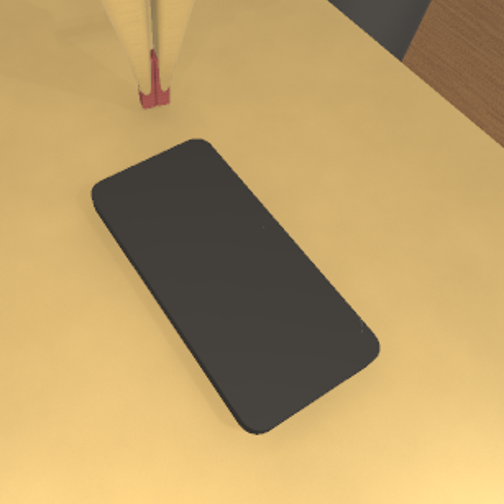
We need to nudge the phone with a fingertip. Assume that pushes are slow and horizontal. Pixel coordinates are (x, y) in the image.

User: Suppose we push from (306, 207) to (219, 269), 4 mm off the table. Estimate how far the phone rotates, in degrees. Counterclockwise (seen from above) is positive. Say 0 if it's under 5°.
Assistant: 0
